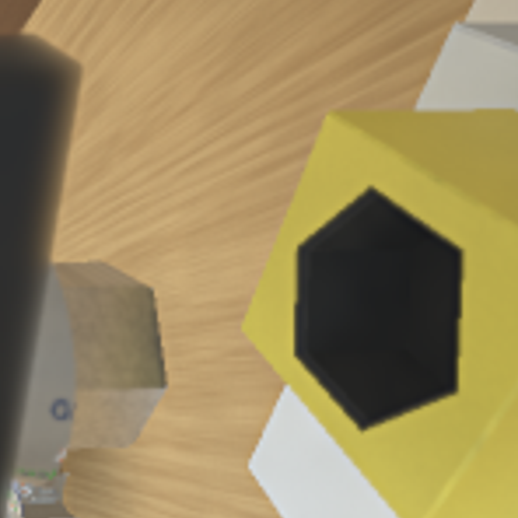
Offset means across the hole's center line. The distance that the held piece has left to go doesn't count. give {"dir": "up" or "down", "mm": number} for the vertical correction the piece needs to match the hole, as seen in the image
{"dir": "up", "mm": 5}
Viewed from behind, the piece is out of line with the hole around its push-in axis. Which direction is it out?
Counterclockwise
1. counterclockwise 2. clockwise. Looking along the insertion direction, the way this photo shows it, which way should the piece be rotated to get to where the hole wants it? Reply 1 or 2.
2
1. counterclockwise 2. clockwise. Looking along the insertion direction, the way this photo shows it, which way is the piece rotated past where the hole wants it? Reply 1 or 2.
1
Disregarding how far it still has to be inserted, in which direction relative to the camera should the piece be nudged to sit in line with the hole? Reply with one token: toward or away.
toward
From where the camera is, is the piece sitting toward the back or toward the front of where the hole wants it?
back
